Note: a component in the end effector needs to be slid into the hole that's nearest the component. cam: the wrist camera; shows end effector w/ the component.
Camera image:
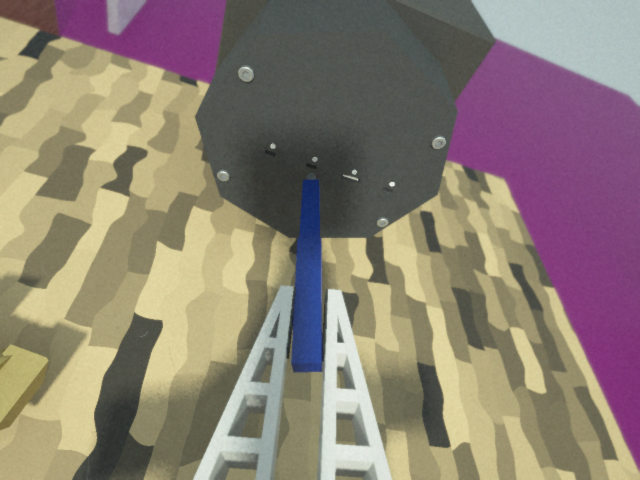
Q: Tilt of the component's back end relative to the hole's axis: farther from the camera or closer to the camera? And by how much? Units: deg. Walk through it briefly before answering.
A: If it were straight, the component would be seen about 39° from end-on
It's seen about 40° from end-on
Its back end leans 40 - 39 = 1° farther from the camera, so its tip points closer to the camera
Final answer: farther, 1°
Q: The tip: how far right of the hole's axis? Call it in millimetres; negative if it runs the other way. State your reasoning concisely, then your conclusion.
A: Tip at (311, 173), hole at (311, 166)
Gap along the axis ≈ 1.6 mm
Pushed straight in, it lands at (311, 170)
Its miss has a component of 0.6 px right
Scale that way ≈ 2.54 px/mm
Offset = 0.6 / 2.54 = 0.2 mm
Final answer: 0.2
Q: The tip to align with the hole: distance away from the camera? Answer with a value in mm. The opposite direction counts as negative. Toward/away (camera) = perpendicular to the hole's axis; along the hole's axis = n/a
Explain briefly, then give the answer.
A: Tip at (311, 173), hole at (311, 166)
Gap along the axis ≈ 1.6 mm
Pushed straight in, it lands at (311, 170)
Its miss has a component of 4.4 px farther from the camera
Scale that way ≈ 2.02 px/mm
Offset = 4.4 / 2.02 = 2.2 mm
Final answer: -2.2
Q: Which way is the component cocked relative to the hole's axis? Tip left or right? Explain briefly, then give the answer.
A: Tip at (311, 173)
50 mm back along its center line: (309, 278)
If it were straight, that would be at (302, 277)
The difference has a component of 6.7 px right
At about 3.24 px/mm, that's 6.7 / 3.24 = 2.1 mm
Its back end leans asin(2.1 / 50) = 2° that way, so its tip points left
Final answer: left
